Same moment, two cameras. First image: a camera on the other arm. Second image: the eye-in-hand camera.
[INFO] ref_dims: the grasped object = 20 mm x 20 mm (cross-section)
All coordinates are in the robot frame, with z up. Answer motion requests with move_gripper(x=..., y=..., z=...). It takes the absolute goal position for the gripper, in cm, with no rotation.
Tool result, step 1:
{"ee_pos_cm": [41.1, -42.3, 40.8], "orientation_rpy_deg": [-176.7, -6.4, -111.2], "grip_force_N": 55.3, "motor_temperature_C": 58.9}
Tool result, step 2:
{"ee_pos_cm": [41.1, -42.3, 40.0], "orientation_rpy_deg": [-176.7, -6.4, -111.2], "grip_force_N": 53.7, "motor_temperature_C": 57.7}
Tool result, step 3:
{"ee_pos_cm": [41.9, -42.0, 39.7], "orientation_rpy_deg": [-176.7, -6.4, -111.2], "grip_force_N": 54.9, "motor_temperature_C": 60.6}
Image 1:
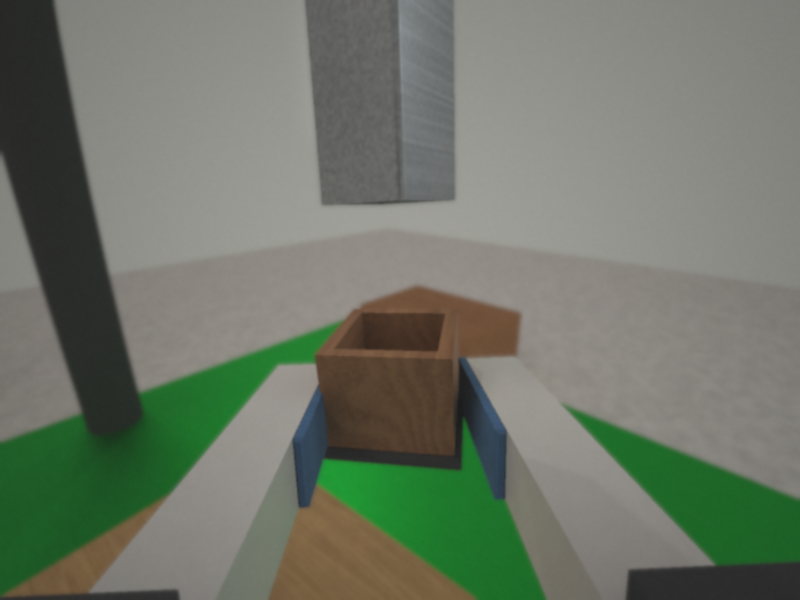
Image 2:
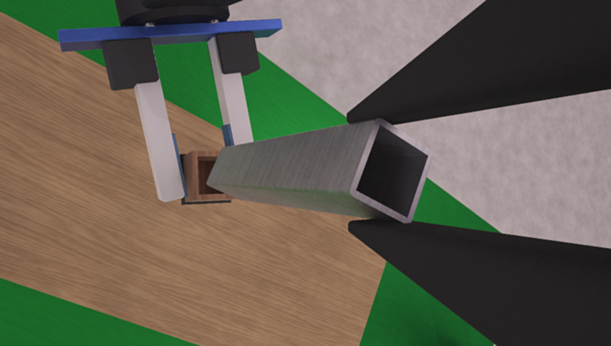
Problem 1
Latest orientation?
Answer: [-176.7, -6.4, -111.2]

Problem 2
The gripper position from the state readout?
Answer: [41.9, -42.0, 39.7]

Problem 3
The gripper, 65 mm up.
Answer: move_gripper(x=41.9, y=-42.0, z=46.2)

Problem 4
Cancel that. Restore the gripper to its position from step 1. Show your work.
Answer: Now at [41.9, -42.0, 39.7]
Move by [-0.8, -0.3, 1.1]
x: 41.9 - 0.8 = 41.1
y: -42.0 - 0.3 = -42.3
z: 39.7 + 1.1 = 40.8
Answer: move_gripper(x=41.1, y=-42.3, z=40.8)
